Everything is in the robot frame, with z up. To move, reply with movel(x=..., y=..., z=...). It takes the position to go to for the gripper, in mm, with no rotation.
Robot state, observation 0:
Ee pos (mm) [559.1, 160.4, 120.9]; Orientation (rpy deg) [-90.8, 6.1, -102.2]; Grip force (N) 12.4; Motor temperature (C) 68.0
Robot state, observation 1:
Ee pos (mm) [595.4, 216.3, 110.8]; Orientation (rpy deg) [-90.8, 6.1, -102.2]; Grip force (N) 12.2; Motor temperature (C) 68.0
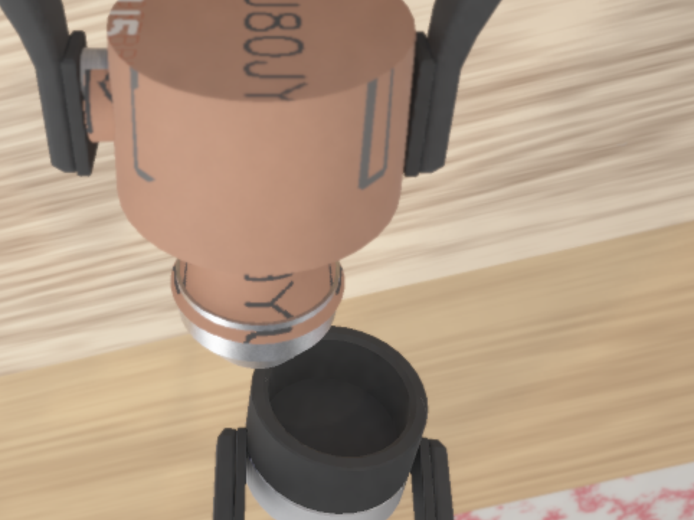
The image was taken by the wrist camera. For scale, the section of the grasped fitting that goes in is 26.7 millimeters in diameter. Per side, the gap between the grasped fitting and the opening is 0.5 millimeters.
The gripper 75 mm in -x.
movel(x=520.4, y=216.3, z=110.8)
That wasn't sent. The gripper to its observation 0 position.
movel(x=559.1, y=160.4, z=120.9)
